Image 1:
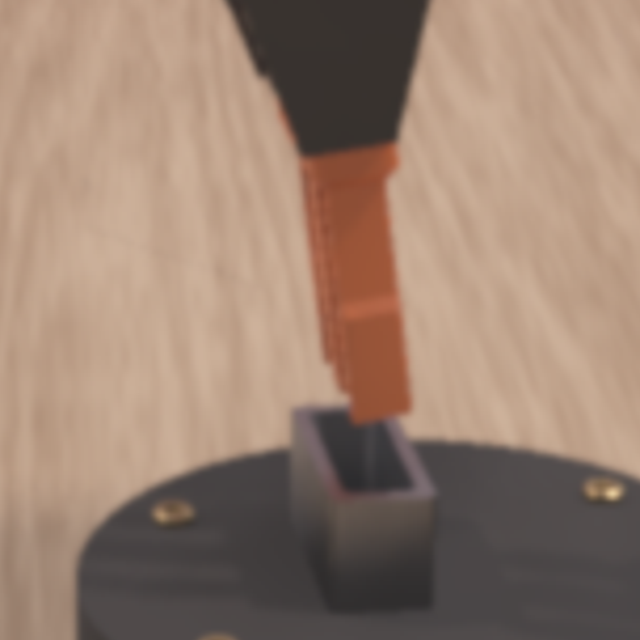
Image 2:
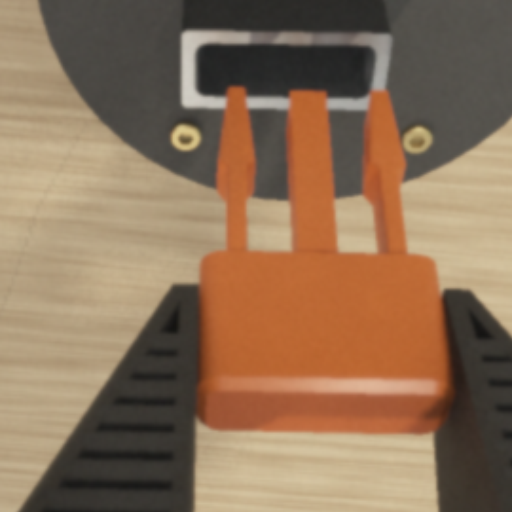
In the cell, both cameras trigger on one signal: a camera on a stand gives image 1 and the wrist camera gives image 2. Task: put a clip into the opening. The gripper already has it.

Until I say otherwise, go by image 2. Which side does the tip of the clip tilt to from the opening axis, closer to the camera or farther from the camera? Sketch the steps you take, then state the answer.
If it were straight, the clip would be seen about 35° from end-on
It's seen about 42° from end-on
Its back end leans 42 - 35 = 7° farther from the camera, so its tip points closer to the camera
Final answer: closer
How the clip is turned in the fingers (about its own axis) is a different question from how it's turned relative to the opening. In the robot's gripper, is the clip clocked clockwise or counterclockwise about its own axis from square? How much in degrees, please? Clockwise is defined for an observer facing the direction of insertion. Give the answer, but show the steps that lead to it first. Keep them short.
Across its tip, its midline runs from (226,107) to (384,110)
Square in the fingers, that would run from (226,107) to (384,110)
So it's rolled about 0°
Final answer: 0°
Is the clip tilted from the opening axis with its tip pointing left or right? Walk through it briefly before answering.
Tip at (305,109)
30 mm back along its center line: (316,287)
If it were straight, that would be at (321,263)
The difference has a component of 7.0 px left
At about 8.9 px/mm, that's 7.0 / 8.9 = 0.8 mm
Its back end leans asin(0.8 / 30) = 2° that way, so its tip points right
Final answer: right
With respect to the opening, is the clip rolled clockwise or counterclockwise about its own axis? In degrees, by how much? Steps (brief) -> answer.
Across its tip, its midline runs from (226,107) to (384,110)
Matched to the opening, that would run from (226,107) to (384,110)
So it's rolled about 0°
Final answer: 0°
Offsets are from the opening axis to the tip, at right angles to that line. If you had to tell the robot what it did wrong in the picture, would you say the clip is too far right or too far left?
I'd say it's too far right.
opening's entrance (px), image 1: (361,450)
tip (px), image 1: (366,384)
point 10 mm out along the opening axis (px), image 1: (363,367)
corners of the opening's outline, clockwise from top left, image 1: (307,411), (377,407), (419,491), (344,495)
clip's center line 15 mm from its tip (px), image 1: (351,259)
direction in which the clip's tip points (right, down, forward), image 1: [0.12, 0.97, 0.22]
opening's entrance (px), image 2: (284,71)
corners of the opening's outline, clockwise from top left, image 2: (194,42), (378,45), (370,99), (194,96)
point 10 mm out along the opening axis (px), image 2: (287,114)
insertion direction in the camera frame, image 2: [0.01, -0.72, 0.70]
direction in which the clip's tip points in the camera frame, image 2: [0.02, -0.80, 0.60]
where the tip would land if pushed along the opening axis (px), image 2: (301,71)
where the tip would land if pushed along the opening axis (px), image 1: (365,458)
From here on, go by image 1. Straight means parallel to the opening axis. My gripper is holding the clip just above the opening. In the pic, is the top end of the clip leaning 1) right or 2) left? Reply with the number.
2
